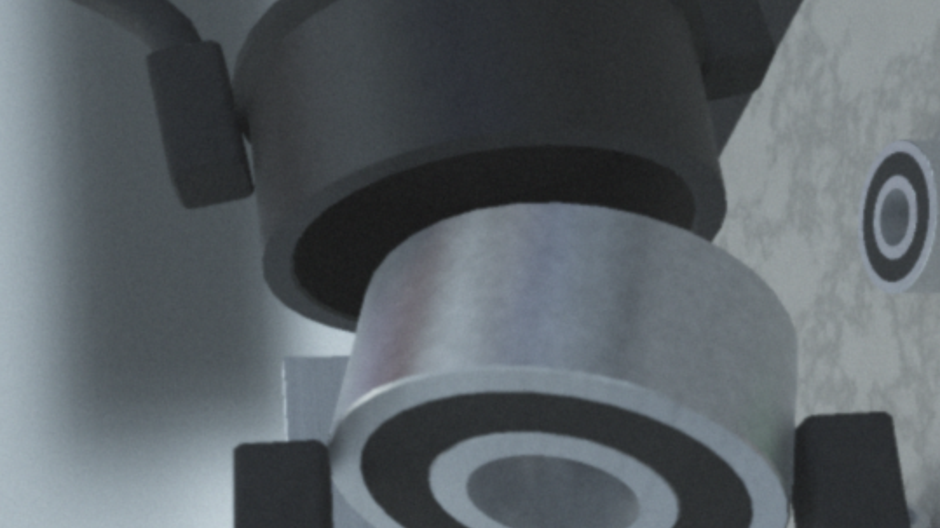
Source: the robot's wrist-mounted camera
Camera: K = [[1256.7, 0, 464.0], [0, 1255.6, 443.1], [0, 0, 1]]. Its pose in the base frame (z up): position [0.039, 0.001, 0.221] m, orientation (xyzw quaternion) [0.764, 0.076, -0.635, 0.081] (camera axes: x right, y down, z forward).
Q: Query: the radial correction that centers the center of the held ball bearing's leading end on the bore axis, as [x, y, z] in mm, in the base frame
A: [-6.4, -4.0, 5.2]

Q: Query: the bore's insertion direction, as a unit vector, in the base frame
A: [-0.50, 0.86, 0.05]

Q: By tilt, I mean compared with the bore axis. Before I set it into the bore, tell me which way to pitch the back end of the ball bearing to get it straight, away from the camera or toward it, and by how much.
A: Away from the camera by 16°

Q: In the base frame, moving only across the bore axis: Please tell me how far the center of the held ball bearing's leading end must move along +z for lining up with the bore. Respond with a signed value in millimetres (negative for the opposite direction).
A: +5

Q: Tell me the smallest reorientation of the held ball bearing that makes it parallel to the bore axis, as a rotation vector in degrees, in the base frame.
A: [16, 10, -11]

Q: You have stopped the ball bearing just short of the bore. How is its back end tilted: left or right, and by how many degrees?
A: Left, 15°

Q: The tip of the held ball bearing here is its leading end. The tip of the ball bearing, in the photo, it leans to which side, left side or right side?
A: right

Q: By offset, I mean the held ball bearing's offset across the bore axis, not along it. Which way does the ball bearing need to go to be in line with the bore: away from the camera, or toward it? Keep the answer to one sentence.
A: It needs to go away from the camera.

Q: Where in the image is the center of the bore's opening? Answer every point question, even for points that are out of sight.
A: (495, 252)

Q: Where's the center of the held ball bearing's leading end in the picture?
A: (575, 349)

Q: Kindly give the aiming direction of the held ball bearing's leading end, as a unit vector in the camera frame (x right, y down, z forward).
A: [0.17, -0.85, 0.49]

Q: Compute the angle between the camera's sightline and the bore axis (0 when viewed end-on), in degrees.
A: 65

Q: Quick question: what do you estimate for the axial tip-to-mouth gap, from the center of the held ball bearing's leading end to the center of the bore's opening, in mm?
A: 15

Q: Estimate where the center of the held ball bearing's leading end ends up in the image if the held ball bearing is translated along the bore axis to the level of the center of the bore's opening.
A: (554, 219)
